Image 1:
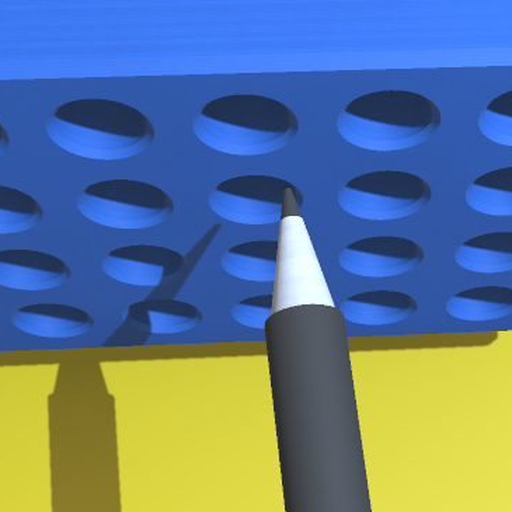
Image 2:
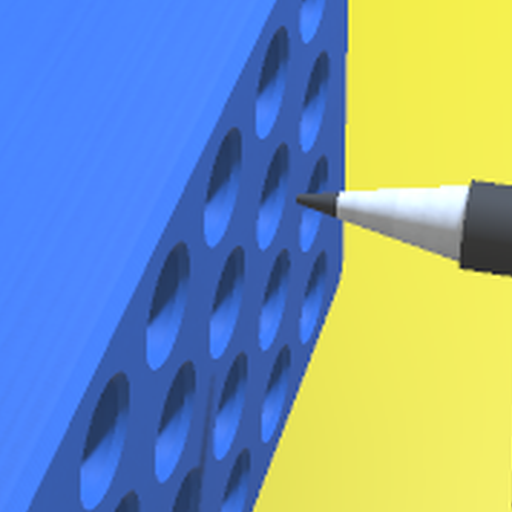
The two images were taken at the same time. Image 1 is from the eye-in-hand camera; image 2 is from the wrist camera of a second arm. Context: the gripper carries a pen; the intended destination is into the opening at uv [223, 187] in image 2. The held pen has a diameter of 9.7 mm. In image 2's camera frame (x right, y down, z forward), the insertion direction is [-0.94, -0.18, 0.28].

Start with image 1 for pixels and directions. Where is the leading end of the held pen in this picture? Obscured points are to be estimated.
(287, 190)
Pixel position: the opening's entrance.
(245, 126)
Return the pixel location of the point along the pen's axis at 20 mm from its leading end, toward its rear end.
(305, 332)
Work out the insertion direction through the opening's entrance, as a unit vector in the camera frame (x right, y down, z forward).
[-0.06, -0.92, 0.38]
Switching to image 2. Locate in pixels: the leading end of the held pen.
(297, 198)
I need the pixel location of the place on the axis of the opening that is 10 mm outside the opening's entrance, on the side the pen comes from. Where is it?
(313, 206)
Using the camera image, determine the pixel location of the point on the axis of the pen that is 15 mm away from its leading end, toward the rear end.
(432, 219)
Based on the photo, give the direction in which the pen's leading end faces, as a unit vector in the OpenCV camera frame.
[-0.97, -0.13, 0.22]
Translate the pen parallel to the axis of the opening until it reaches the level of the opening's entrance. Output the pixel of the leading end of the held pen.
(238, 186)
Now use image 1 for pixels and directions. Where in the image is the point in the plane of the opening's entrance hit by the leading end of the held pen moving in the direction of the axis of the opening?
(286, 144)
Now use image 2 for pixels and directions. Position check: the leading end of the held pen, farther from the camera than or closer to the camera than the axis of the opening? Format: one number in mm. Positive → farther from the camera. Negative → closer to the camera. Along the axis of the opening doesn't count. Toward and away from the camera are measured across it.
6.5
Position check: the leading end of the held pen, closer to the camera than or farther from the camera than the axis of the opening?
Farther
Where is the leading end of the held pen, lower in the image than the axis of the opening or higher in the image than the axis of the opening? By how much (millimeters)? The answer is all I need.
0.4 mm higher
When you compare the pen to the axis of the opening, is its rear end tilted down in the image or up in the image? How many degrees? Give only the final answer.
3 degrees up
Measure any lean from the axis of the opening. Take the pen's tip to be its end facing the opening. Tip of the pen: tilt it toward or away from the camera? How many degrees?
Away, 3°
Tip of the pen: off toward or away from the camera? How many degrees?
Toward, 3°
